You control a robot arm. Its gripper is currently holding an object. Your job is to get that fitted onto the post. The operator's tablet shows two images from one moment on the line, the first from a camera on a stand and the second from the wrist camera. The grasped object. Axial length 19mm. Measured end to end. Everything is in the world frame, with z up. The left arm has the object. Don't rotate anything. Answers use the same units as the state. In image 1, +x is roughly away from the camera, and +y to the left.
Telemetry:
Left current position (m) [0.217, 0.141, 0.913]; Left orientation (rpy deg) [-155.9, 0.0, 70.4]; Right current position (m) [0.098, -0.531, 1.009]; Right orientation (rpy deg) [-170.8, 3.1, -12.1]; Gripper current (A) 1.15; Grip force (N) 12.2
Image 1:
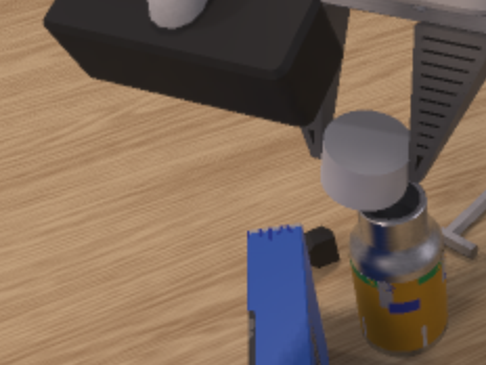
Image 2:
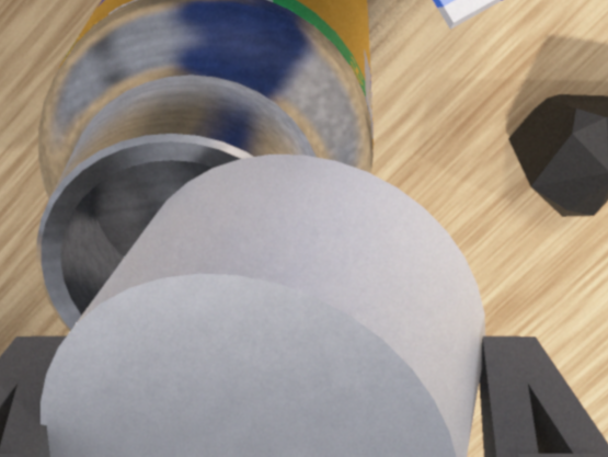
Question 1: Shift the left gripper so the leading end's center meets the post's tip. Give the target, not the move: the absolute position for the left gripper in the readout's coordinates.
[0.211, 0.131, 0.909]
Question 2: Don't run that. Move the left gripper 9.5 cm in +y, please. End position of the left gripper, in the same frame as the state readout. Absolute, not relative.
[0.217, 0.236, 0.913]
